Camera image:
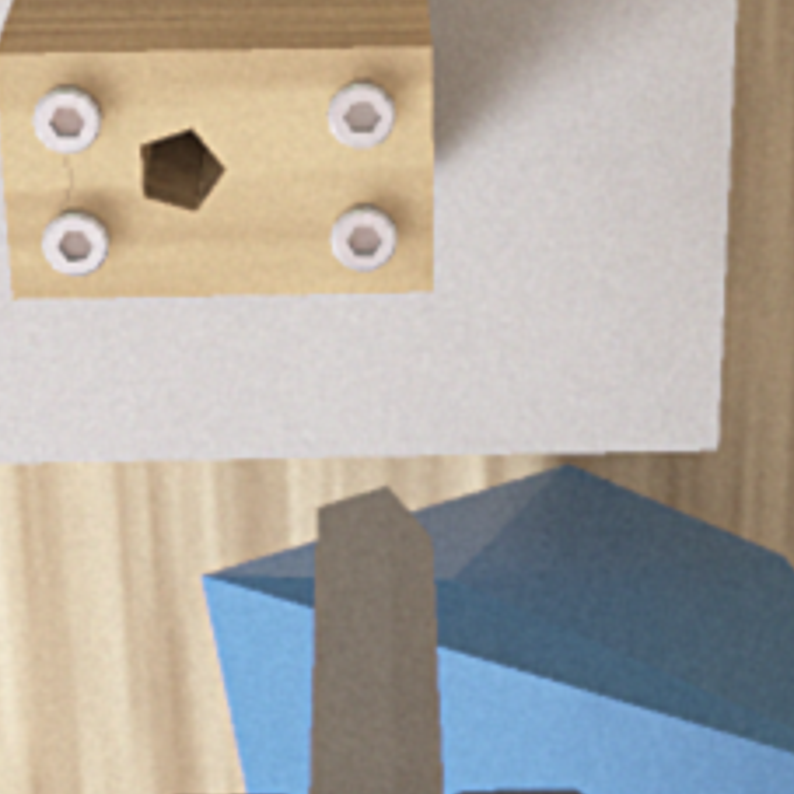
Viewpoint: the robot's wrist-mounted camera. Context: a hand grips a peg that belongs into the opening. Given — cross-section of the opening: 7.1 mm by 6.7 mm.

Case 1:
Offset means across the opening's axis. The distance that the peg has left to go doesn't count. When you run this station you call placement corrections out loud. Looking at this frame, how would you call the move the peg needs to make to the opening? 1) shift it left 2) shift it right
1
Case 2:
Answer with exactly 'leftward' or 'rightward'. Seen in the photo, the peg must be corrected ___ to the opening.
leftward
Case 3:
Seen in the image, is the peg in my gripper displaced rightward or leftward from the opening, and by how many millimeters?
Rightward, 14.0 mm
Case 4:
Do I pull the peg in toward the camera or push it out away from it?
Push it out away from the camera, 4.1 mm.
